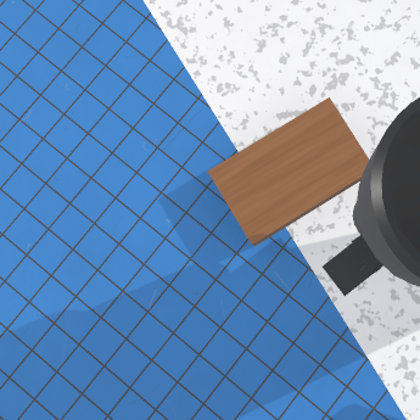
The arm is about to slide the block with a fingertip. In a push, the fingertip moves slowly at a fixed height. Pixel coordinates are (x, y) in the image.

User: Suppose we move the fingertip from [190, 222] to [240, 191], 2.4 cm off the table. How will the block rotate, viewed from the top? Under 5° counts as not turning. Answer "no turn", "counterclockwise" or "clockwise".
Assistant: no turn
